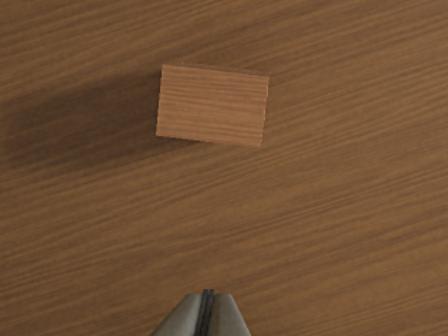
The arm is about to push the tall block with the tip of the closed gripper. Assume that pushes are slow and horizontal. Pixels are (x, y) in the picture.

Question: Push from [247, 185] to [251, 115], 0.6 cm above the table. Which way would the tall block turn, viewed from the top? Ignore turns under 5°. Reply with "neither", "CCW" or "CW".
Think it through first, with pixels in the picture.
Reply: In the picture, it goes mostly up.
The center of mass is at [219, 100]. Projected to the push's height, it's at [224, 95].
The push's line passes right of the center of mass.
Pushing up, right of the center of mass, turns it counterclockwise.
Answer: CCW
